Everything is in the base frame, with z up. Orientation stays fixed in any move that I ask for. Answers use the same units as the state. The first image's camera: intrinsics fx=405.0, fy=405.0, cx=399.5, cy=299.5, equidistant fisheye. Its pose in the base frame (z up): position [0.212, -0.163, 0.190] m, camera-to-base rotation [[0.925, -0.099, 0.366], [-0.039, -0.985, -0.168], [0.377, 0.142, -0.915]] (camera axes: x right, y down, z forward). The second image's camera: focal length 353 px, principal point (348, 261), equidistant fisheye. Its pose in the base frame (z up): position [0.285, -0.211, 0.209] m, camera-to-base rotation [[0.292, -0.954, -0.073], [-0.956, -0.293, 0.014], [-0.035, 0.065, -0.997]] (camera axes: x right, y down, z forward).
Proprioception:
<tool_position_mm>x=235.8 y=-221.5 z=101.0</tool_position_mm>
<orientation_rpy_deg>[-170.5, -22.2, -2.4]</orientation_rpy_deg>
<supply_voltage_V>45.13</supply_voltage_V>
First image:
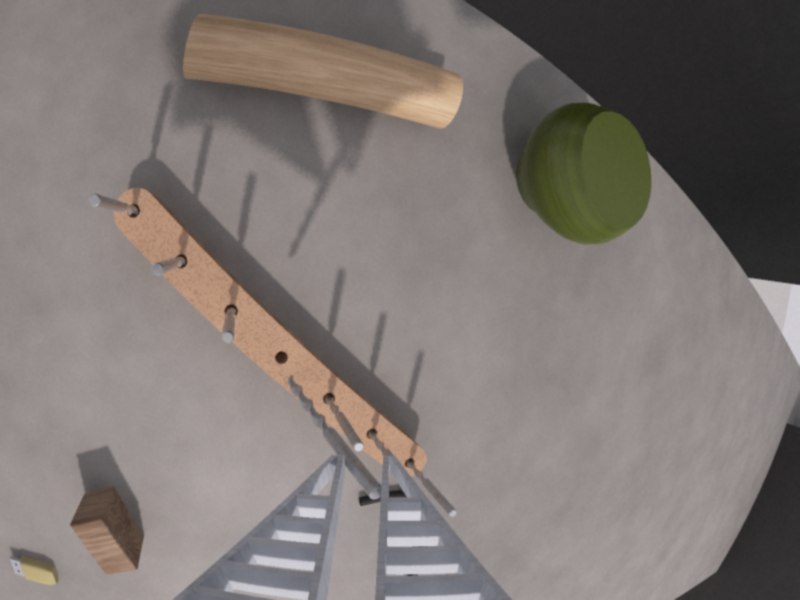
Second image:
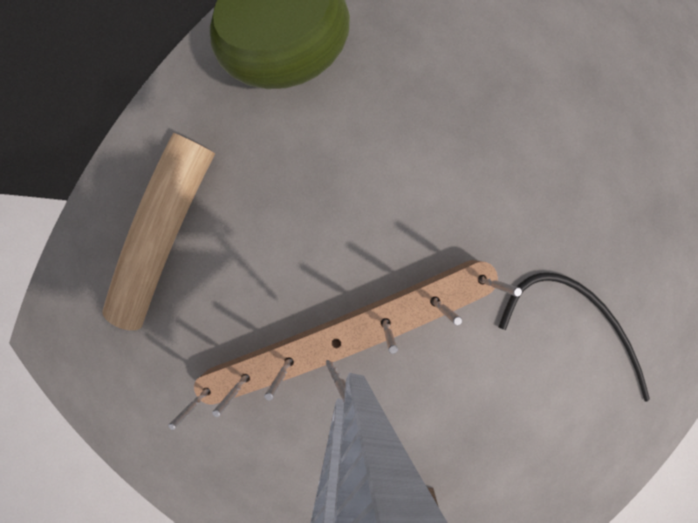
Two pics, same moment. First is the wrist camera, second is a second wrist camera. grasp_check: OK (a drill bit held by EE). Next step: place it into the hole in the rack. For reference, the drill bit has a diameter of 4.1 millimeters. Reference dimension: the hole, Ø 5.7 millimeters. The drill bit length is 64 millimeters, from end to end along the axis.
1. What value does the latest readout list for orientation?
[-170.5, -22.2, -2.4]
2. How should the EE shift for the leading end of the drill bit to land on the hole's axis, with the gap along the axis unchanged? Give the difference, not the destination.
x=0.1 y=-1.0 z=0.0
